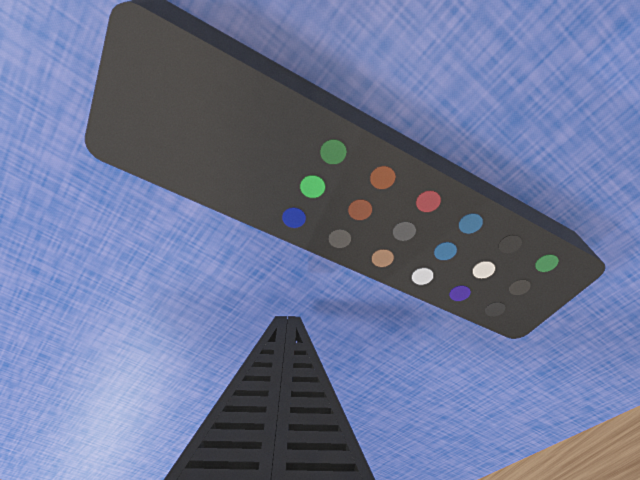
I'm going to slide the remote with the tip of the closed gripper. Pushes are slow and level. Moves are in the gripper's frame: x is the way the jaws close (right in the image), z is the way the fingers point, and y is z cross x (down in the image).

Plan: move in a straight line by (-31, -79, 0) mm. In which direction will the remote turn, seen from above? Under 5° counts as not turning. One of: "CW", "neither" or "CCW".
CW

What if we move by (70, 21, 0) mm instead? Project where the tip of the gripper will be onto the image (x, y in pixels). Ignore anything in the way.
(455, 360)

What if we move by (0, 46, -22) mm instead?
(286, 440)

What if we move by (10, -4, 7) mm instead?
(313, 302)

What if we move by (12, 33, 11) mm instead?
(317, 356)
